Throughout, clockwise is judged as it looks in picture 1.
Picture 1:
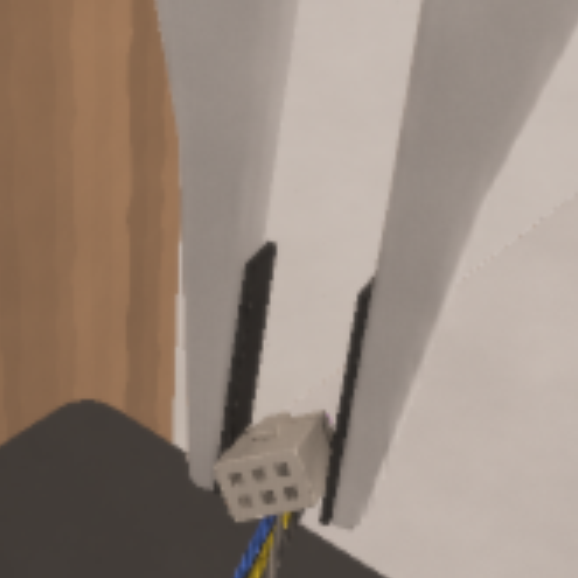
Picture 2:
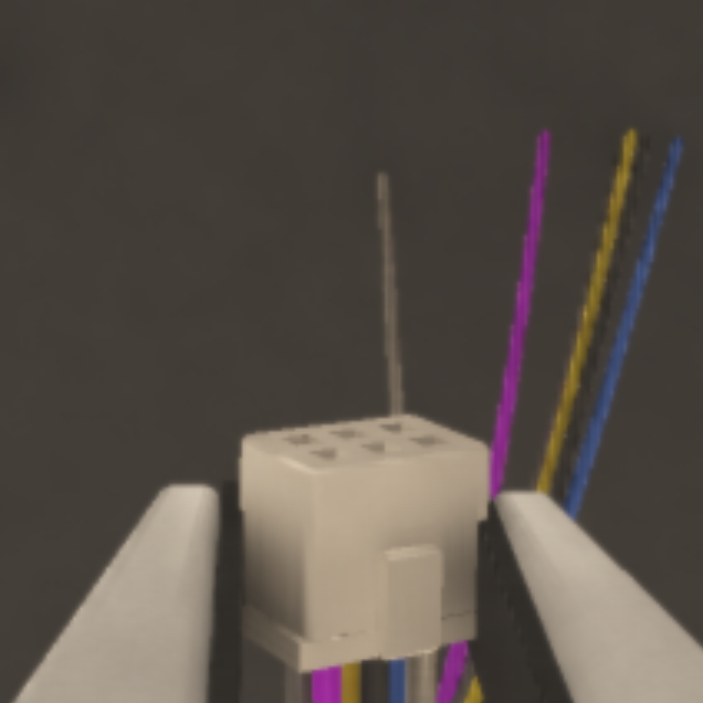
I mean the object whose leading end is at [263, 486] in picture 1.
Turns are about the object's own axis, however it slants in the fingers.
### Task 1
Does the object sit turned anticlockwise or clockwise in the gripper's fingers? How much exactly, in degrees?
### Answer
29° anticlockwise
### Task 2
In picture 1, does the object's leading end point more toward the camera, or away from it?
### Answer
Toward
